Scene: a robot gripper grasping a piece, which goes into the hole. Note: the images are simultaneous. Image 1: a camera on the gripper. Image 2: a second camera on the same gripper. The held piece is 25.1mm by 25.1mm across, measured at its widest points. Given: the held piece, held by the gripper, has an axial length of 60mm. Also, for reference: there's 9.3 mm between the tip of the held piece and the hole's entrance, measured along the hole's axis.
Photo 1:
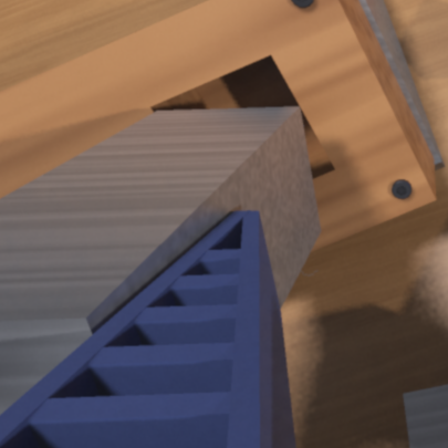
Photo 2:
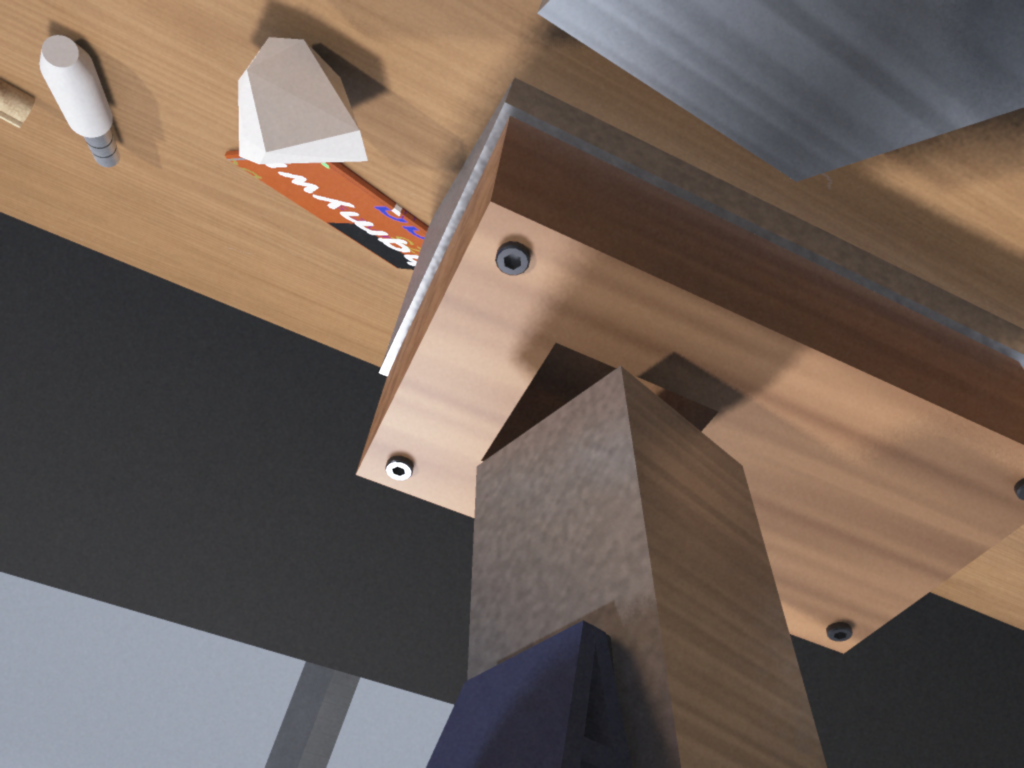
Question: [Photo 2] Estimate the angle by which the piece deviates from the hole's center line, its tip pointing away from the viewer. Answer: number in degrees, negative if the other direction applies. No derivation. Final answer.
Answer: -2.8
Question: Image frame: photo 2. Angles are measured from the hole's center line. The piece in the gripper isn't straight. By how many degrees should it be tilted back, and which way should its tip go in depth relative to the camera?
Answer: 2.8°, tip away from the camera
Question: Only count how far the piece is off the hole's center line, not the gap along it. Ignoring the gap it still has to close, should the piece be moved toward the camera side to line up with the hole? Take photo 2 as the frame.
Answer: No
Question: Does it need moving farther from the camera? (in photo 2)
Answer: Yes.
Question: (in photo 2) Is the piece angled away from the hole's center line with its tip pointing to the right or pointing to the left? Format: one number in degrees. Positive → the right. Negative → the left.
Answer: -4.7
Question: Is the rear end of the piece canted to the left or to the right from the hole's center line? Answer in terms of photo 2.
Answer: right
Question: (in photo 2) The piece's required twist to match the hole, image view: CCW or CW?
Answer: CCW
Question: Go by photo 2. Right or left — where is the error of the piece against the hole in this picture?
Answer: Right
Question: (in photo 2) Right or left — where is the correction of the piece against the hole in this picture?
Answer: Left
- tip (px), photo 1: (243, 174)
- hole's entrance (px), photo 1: (246, 139)
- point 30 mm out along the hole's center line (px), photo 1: (188, 200)
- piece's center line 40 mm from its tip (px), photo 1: (118, 303)
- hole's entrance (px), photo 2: (594, 437)
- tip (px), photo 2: (609, 466)
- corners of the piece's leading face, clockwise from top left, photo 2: (476, 466), (620, 365), (742, 465), (600, 546)
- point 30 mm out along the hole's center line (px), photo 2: (592, 613)
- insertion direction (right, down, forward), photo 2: [0.08, -0.64, 0.77]
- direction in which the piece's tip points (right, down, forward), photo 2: [0.00, -0.67, 0.74]
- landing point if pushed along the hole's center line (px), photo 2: (609, 419)
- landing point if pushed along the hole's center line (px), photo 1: (256, 157)
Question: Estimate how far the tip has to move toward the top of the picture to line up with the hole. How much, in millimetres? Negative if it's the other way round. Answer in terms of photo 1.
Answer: 4
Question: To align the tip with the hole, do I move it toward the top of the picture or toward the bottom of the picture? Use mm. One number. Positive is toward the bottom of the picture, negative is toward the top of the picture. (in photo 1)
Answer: -4
